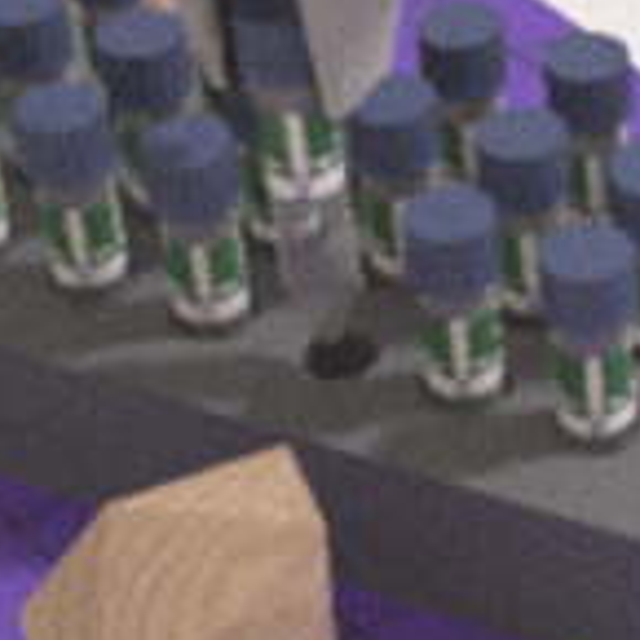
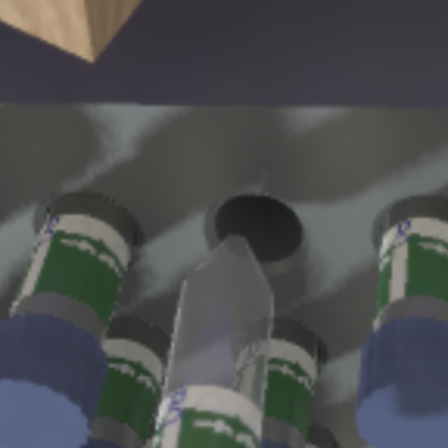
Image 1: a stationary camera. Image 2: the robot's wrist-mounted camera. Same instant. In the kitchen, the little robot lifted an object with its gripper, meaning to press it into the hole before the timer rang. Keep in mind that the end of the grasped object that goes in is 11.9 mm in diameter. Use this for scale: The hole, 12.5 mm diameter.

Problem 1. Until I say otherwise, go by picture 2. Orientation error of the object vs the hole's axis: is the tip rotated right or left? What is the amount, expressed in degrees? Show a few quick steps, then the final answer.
Tip at [236, 242]
30 mm back along its center line: [211, 412]
If it were straight, that would be at [201, 408]
The difference has a component of 10.7 px right
At about 8.66 px/mm, that's 10.7 / 8.66 = 1.2 mm
Its tail end leans asin(1.2 / 30) = 2° that way, so its tip points left
Final answer: 2° left
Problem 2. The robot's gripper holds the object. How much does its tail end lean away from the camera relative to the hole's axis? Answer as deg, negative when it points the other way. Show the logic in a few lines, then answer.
If it were straight, the object would be seen about 42° from end-on
It's seen about 43° from end-on
Its tail end leans 43 - 42 = 1° away from the camera, so its tip points towards the camera
Final answer: +1
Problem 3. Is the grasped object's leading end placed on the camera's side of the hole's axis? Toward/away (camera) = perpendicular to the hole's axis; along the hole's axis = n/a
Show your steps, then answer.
Picture 2: tip at [236, 242], hole at [257, 235]
Picture 1: tip at [329, 336], hole at [338, 350]
Let g be the gap along the axis, d the offset away from picture 2's camera, and s the offset to the right in picture 2
s ≈ -2.7 mm
In picture 2 it looks 1.6 mm out along the axis: 0.66 g + 0.75 d + 0.01 s = 1.6
In picture 1 it looks -1.0 mm across the axis (right is positive): 0.78 d - 0.62 s = -1.0
Solving: g = 6.4 mm, d = -3.4 mm
Final answer: Yes
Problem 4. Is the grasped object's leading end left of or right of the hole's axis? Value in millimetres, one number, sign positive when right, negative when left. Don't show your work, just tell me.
-2.7
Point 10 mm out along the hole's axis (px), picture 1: [331, 302]
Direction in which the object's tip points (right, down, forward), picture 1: [0.01, 0.78, 0.63]
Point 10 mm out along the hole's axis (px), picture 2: [248, 283]
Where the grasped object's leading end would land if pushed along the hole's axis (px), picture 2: [242, 212]
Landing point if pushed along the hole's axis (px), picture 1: [333, 367]
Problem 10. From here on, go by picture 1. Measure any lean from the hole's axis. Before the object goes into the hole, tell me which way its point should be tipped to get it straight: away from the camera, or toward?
Away
